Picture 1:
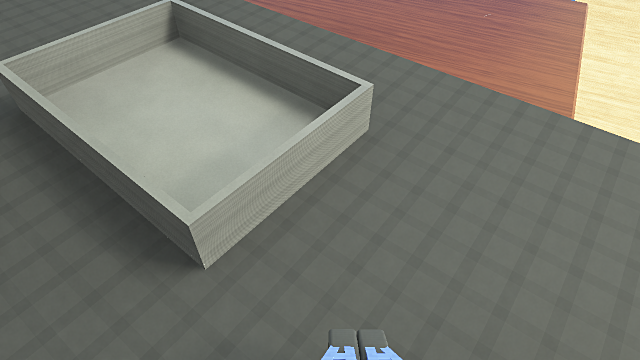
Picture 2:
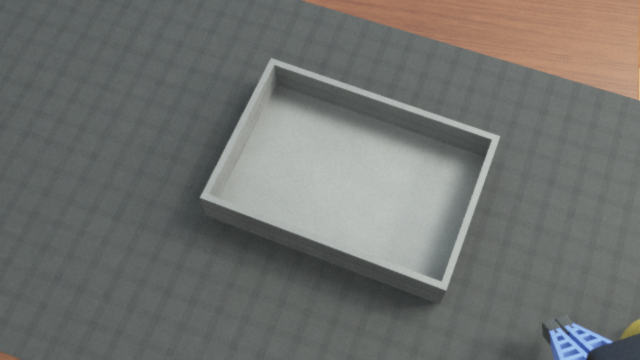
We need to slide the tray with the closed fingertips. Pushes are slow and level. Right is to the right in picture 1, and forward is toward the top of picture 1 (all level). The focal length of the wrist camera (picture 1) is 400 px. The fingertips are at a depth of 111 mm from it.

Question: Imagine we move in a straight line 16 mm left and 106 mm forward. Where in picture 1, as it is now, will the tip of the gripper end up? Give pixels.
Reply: (307, 113)

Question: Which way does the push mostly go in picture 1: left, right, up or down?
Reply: up

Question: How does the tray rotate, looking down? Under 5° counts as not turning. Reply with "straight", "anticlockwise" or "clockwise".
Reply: anticlockwise
